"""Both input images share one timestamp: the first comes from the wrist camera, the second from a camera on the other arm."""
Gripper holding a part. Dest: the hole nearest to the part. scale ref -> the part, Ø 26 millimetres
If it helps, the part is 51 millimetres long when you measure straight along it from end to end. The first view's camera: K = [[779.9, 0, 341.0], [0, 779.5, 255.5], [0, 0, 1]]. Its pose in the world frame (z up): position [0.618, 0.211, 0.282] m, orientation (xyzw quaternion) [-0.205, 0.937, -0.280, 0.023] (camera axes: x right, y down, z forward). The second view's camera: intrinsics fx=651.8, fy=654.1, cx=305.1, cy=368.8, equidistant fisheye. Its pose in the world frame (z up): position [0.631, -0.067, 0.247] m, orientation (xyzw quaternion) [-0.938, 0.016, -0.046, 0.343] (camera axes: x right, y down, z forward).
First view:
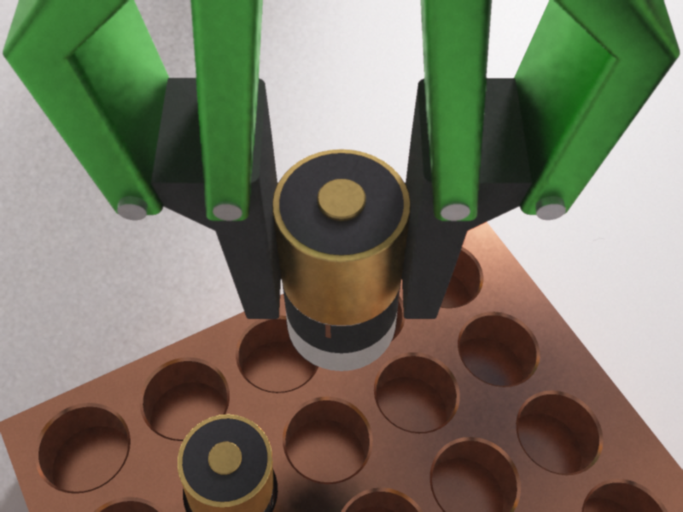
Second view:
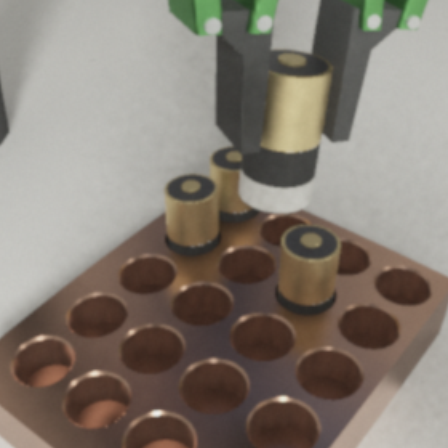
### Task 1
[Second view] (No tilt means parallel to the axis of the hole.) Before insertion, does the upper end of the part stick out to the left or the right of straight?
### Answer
right

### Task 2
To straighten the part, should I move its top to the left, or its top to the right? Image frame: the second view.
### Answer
Top to the left

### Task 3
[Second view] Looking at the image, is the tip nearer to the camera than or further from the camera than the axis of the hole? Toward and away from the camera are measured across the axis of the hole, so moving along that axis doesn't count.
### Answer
nearer

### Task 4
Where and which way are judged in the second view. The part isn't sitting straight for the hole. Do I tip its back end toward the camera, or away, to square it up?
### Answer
Toward

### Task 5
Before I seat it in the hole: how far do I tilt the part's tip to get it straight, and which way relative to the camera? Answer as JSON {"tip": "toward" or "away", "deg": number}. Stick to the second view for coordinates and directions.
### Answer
{"tip": "away", "deg": 3}
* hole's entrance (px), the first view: [327, 439]
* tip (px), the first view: [341, 321]
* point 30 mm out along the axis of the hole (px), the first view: [333, 404]
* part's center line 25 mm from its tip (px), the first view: [341, 269]
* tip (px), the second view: [275, 193]
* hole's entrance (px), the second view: [262, 336]
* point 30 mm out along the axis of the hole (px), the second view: [265, 285]
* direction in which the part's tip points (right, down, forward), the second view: [-0.13, 0.68, 0.72]
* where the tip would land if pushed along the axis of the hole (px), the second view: [267, 339]
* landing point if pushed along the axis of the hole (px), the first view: [324, 431]

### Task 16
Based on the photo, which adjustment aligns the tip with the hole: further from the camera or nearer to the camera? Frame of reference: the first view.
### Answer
nearer

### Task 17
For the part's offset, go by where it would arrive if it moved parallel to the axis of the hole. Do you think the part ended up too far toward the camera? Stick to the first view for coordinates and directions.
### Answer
No
